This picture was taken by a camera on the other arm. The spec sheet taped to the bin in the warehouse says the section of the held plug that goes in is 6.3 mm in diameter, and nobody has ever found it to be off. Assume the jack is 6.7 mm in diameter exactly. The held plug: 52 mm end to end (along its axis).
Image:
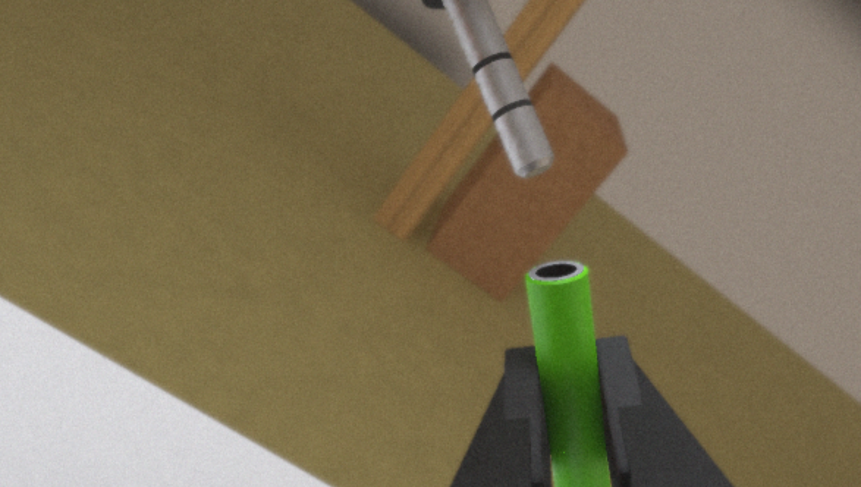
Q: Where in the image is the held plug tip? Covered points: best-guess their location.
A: x=537, y=171

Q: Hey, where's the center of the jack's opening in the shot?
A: x=556, y=271

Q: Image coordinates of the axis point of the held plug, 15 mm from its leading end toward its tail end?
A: x=498, y=79

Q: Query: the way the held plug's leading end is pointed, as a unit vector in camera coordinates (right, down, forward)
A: [0.39, 0.92, 0.00]

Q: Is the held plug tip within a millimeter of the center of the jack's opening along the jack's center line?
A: No

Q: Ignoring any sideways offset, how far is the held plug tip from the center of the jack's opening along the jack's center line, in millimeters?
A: 16 mm

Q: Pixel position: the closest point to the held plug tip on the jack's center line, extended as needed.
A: x=543, y=169

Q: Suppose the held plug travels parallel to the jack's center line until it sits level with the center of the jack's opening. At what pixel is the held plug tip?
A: x=550, y=273

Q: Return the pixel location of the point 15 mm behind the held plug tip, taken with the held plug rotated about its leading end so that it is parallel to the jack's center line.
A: x=524, y=65

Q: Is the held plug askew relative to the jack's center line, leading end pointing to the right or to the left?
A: Right

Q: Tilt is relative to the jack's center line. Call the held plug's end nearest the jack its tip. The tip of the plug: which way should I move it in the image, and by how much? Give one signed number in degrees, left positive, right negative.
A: 15.9°

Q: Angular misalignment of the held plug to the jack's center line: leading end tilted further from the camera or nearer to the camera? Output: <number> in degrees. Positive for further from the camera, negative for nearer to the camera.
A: -24.5

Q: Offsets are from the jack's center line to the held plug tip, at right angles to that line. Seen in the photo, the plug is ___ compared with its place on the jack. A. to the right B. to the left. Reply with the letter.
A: B
